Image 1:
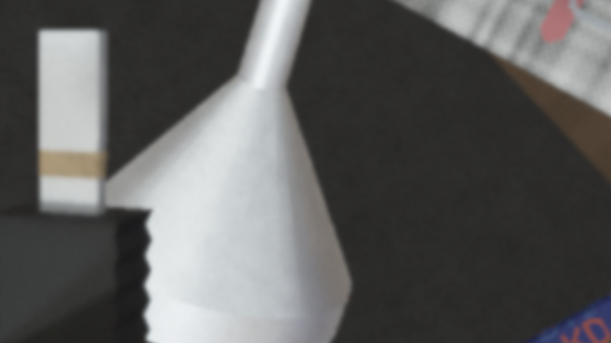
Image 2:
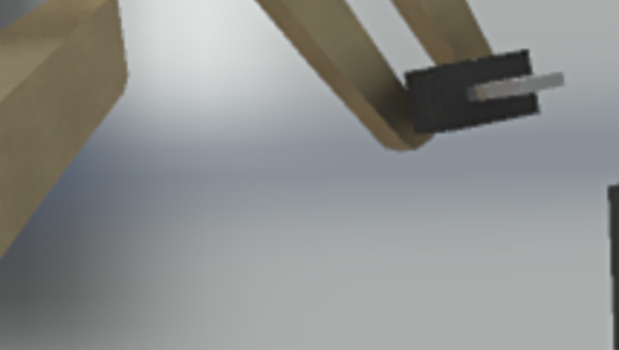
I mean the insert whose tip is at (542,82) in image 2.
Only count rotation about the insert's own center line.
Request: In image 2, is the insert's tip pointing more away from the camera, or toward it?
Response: Toward

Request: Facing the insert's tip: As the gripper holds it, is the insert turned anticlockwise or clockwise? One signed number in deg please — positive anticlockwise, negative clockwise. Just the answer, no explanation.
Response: -25

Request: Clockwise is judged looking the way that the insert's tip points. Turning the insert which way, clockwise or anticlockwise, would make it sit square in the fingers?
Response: Clockwise

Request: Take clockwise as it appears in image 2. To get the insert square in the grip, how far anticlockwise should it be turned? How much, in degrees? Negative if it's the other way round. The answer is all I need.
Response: +25
